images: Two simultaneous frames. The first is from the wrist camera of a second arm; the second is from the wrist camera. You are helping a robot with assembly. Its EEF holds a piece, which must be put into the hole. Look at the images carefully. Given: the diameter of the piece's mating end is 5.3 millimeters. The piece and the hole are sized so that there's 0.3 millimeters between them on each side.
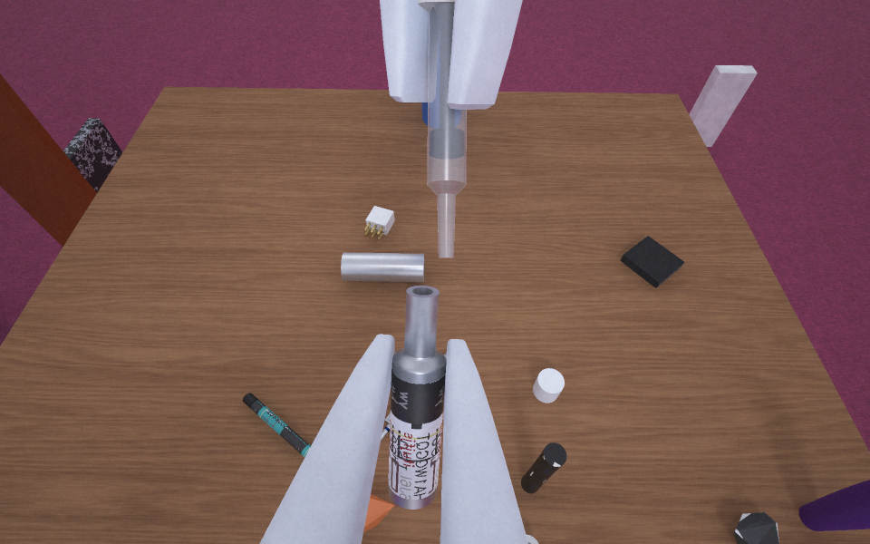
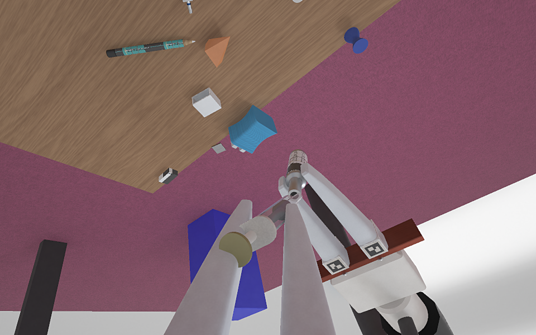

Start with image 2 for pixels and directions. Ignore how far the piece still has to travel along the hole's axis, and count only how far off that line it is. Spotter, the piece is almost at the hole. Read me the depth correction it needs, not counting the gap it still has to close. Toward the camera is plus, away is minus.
-5.5 mm
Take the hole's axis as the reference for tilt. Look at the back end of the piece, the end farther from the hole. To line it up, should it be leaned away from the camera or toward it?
Away
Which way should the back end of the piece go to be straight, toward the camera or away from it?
Away from the camera, by 14°.
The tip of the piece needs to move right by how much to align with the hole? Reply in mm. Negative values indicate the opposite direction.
-3.2
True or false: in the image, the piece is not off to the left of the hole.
True
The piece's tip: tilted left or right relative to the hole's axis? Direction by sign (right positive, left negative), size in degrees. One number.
15
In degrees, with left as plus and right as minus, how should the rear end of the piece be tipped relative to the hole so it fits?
-15°
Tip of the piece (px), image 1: (446, 258)
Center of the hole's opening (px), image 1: (422, 291)
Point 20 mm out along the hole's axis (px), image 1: (426, 222)
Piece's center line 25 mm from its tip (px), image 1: (446, 170)
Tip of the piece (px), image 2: (299, 196)
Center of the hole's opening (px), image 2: (294, 195)
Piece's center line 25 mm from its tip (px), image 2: (287, 206)
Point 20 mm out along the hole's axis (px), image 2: (292, 211)
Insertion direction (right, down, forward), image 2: [0.14, -0.40, 0.91]
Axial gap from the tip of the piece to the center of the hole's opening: 9.7 mm
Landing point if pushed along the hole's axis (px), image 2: (299, 189)
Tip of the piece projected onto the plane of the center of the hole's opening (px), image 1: (443, 289)
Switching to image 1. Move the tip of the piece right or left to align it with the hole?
Left
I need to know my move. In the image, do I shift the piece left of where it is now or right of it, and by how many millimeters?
Left of it, 6.0 mm
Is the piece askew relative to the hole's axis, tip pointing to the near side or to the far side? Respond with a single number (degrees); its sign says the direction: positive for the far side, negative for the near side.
-20
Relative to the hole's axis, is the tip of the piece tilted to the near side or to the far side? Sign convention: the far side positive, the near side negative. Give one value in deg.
-20
